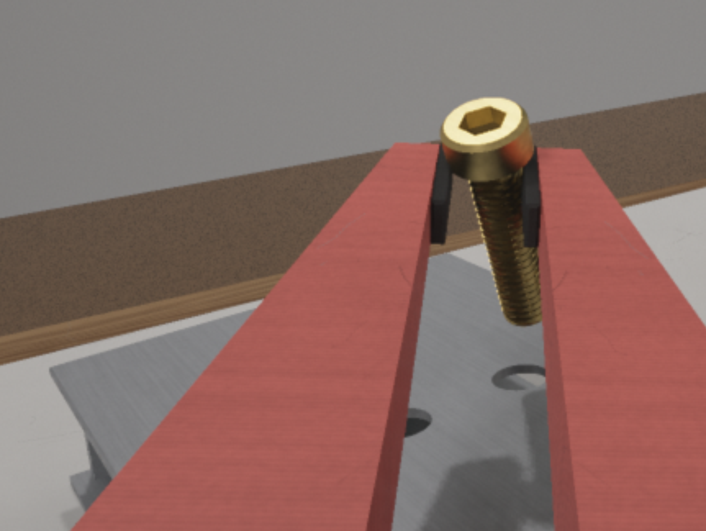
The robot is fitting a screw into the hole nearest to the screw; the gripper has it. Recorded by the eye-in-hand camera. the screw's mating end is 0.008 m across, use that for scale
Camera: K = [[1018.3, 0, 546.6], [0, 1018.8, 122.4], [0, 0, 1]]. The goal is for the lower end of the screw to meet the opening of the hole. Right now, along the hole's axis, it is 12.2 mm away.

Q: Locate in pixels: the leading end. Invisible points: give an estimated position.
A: (527, 309)
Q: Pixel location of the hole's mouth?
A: (520, 377)
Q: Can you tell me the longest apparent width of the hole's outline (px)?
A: 58 px
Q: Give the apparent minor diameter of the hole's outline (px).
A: 25 px
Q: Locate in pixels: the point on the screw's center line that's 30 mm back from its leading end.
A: (492, 160)
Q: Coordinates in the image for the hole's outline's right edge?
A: (549, 374)
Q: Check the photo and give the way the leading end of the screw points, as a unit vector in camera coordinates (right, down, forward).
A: [0.16, 0.81, 0.57]
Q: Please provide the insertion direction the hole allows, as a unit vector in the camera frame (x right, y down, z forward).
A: [0.08, 0.98, 0.19]
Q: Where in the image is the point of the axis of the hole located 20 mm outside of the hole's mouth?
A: (509, 259)
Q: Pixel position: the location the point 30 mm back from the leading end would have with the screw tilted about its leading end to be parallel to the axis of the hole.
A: (510, 123)
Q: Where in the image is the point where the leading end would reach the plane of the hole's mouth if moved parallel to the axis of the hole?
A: (533, 381)
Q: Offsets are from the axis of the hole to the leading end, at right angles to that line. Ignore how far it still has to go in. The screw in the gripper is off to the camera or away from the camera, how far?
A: To the camera, 2.1 mm.
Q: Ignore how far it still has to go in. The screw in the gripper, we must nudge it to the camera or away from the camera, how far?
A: Away from the camera, 2.1 mm.
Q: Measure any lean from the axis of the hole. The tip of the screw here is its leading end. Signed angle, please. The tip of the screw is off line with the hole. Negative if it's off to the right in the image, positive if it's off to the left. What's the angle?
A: -6°
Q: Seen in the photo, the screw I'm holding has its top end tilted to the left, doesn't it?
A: Yes
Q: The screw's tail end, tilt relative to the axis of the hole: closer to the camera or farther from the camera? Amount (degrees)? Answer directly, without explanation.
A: closer, 24 deg
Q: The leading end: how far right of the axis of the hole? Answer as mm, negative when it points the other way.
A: +2.1
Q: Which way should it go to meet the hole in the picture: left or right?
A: Left
